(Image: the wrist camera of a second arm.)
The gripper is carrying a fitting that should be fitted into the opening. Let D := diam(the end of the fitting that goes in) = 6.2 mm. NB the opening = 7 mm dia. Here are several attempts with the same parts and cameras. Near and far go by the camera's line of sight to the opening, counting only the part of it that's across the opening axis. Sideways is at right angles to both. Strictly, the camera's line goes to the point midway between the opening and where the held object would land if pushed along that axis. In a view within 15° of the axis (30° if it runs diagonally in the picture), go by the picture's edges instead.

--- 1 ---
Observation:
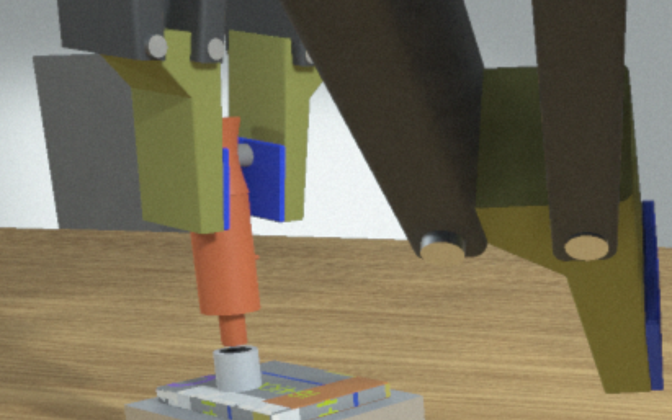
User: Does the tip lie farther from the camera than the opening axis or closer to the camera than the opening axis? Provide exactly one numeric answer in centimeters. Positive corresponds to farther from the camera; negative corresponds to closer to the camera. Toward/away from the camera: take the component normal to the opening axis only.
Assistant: 0.0

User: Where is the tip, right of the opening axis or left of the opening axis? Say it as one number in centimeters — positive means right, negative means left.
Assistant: 0.0

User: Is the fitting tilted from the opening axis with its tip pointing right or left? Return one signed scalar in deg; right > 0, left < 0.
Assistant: 0

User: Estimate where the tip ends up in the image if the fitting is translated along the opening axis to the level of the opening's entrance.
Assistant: (235, 350)

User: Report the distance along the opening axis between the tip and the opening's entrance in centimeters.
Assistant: 0.2 cm

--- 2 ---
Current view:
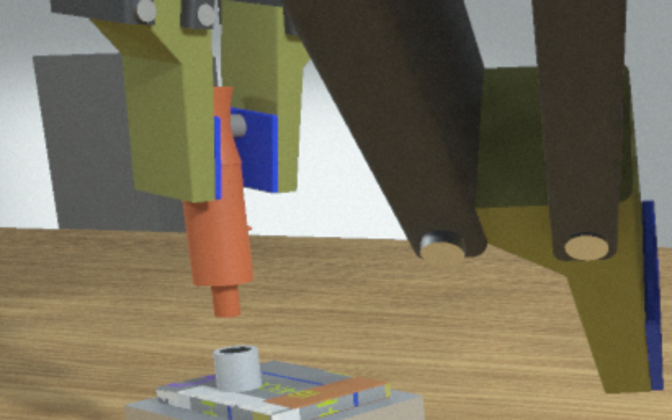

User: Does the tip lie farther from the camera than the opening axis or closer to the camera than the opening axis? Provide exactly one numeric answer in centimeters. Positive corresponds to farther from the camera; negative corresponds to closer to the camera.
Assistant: 0.1

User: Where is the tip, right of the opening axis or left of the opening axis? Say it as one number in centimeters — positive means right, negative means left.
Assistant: -0.1

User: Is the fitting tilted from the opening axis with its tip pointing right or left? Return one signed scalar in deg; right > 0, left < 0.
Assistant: 0

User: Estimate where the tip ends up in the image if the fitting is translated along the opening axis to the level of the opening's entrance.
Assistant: (231, 349)

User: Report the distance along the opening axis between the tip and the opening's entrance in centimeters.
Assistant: 0.9 cm

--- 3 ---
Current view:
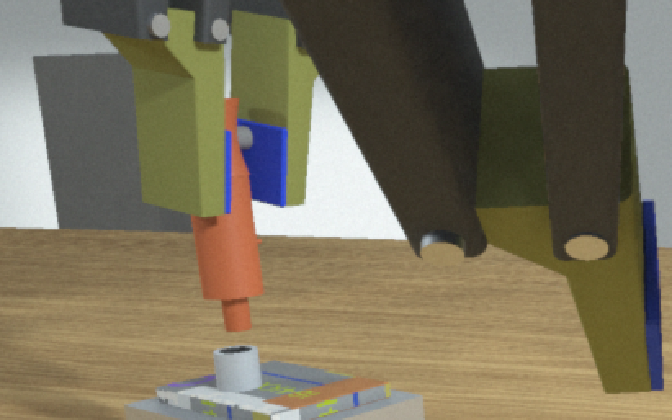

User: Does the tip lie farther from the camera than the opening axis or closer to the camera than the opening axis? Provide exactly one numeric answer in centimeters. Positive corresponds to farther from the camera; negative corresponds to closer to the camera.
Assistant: -0.4

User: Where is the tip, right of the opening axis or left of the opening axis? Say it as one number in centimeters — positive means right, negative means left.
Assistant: 0.1

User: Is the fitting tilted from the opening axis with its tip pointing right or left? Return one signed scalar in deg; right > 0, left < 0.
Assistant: 1

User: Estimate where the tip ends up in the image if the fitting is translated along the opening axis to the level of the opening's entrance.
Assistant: (241, 352)

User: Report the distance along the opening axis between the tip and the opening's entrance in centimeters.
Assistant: 0.6 cm

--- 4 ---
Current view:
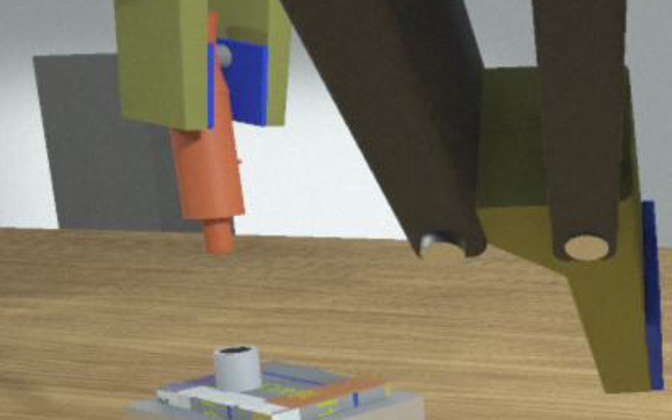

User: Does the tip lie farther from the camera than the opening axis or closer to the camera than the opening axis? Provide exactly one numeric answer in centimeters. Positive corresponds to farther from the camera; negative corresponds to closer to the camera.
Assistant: -0.2

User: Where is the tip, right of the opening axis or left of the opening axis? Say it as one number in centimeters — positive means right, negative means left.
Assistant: -0.1

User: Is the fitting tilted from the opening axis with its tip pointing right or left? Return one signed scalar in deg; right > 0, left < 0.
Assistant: 2

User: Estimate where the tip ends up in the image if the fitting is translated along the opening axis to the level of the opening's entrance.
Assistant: (232, 351)

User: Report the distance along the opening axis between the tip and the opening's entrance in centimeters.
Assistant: 2.5 cm
